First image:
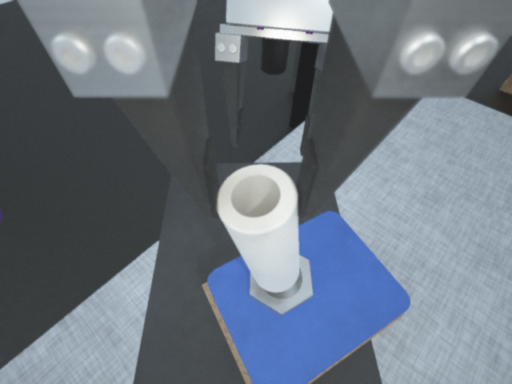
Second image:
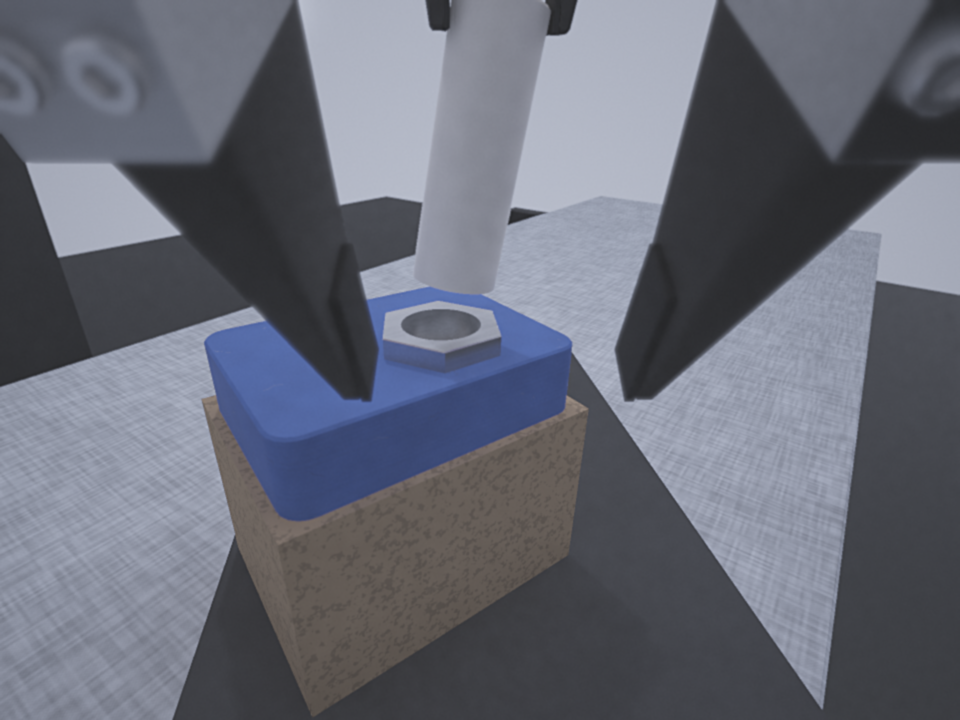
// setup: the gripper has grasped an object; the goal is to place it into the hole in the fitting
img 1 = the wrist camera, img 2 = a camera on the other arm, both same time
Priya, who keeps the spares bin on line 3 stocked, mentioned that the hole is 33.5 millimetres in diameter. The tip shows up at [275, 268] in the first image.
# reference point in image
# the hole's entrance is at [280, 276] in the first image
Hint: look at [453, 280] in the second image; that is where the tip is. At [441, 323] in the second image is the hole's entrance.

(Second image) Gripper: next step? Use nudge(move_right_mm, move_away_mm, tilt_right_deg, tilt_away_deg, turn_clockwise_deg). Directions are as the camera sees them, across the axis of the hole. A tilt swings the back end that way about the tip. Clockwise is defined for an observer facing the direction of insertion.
nudge(-5.3, -0.6, -9, -3, 0)
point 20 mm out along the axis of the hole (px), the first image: [283, 267]
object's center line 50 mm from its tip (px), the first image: [268, 240]
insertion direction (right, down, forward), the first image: [0.00, 0.57, 0.82]
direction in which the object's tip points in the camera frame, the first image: [0.17, 0.53, 0.83]
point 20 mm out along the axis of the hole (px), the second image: [440, 277]
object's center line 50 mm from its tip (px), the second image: [476, 149]
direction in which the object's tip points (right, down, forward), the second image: [-0.18, 0.90, 0.39]
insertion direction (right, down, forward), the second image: [-0.02, 0.89, 0.45]
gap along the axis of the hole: 18.6 mm
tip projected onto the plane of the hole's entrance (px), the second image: [453, 323]
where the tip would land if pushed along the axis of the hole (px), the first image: [273, 276]

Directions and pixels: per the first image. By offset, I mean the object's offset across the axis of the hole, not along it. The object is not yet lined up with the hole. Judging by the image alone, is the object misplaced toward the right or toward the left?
Toward the left

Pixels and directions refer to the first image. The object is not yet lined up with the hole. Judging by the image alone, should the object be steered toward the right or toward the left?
Toward the right

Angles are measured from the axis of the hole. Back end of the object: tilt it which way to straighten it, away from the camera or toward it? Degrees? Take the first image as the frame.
Away from the camera, 5°

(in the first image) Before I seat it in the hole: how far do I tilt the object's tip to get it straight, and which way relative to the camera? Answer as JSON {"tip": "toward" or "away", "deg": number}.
{"tip": "toward", "deg": 5}
